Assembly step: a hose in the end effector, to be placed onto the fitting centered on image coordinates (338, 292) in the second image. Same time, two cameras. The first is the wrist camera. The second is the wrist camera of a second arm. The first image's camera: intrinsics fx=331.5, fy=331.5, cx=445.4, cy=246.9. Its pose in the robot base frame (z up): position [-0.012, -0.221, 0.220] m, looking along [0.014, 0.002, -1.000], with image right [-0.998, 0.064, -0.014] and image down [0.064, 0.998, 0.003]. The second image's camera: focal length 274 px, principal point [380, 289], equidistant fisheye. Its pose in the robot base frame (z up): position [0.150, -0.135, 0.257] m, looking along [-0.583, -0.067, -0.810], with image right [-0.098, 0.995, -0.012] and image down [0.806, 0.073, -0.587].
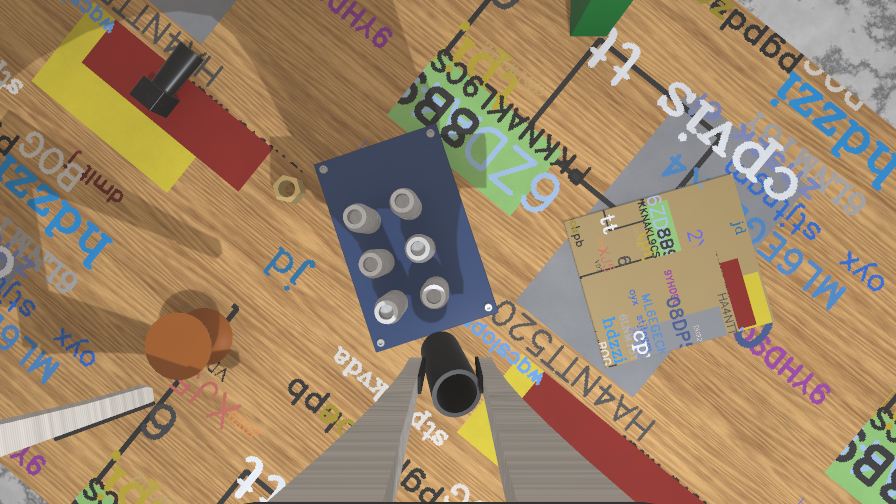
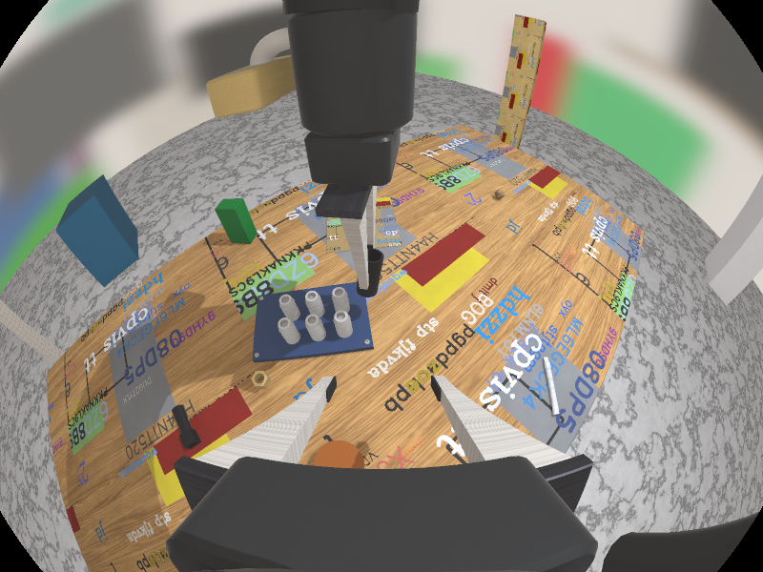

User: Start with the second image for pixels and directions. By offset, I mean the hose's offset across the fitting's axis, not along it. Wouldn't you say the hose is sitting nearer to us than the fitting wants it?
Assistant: Yes
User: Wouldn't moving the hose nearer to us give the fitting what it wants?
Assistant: No
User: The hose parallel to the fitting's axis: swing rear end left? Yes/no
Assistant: Yes
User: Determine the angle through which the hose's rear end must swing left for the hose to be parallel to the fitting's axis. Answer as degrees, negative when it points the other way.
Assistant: 10
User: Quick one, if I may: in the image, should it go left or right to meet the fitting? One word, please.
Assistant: left
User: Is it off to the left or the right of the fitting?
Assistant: right
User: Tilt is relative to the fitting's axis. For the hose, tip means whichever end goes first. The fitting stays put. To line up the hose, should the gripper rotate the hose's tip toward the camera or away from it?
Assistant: Rotate the tip 8° away from the camera.
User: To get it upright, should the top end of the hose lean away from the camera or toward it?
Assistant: toward
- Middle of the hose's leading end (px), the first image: [440, 349]
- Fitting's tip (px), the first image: [433, 296]
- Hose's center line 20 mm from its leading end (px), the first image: [447, 367]
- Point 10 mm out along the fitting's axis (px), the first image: [432, 299]
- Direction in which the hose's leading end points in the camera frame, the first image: [-0.18, -0.12, 0.98]
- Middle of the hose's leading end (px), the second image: [366, 289]
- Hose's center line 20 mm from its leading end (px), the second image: [369, 274]
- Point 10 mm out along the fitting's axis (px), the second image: [337, 286]
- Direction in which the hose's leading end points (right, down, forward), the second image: [-0.14, 0.71, 0.69]
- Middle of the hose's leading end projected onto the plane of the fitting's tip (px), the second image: [367, 292]
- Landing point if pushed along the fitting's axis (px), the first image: [440, 347]
